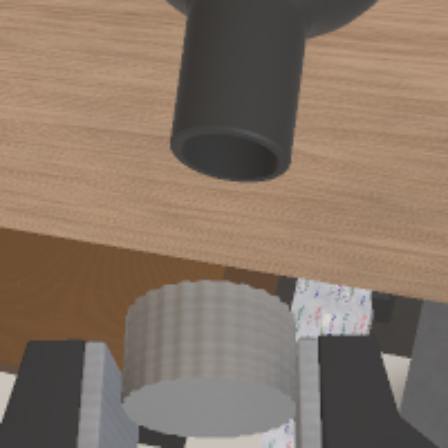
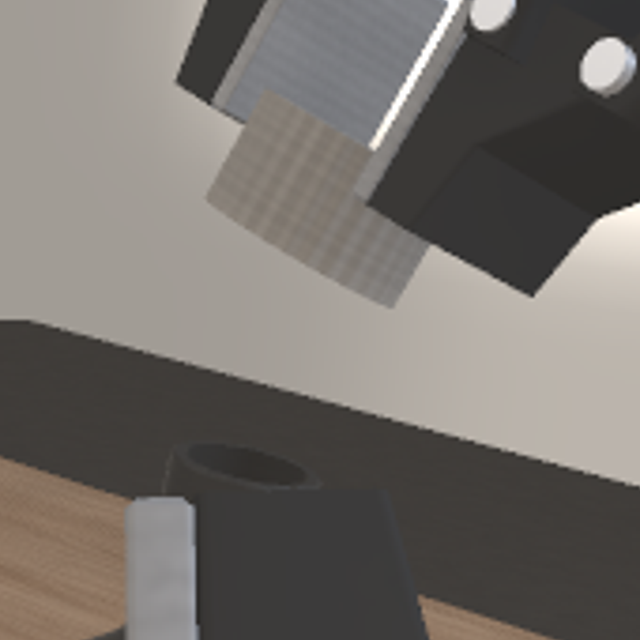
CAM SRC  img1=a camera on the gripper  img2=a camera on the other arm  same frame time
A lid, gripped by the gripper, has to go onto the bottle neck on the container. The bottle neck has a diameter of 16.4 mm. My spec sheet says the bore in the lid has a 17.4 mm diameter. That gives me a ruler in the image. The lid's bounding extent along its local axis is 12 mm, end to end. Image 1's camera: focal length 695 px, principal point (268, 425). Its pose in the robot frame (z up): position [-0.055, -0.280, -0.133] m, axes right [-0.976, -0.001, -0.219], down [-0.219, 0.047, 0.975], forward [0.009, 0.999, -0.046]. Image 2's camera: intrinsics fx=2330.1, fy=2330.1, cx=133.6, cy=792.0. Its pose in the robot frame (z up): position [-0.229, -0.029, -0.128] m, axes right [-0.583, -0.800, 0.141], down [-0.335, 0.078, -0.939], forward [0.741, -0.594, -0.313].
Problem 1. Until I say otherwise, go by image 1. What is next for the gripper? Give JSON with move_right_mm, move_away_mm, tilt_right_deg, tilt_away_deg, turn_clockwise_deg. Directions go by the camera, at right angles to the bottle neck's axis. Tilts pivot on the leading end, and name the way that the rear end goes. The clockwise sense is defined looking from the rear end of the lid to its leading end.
{"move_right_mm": -0.4, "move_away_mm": 0.2, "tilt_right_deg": -6, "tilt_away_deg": 17, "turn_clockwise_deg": 0}
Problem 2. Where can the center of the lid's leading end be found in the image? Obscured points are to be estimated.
(211, 323)
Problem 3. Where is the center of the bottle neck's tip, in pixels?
(230, 158)
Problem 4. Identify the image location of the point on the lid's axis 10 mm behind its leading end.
(210, 393)
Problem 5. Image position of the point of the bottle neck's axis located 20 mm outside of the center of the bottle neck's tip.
(211, 303)
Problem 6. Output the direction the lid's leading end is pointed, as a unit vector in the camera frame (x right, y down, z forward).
[-0.01, -0.95, 0.33]
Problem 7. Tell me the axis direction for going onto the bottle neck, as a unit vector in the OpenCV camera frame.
[0.12, -0.99, 0.05]
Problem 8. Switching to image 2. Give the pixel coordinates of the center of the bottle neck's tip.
(247, 464)
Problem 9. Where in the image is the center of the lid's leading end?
(299, 253)
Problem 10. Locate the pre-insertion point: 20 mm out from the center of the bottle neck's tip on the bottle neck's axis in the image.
(289, 278)
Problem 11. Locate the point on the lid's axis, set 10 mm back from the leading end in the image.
(349, 165)
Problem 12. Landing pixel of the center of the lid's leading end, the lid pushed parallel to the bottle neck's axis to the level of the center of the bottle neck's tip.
(250, 465)
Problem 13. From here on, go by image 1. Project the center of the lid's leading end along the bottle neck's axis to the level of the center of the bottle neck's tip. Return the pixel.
(233, 157)
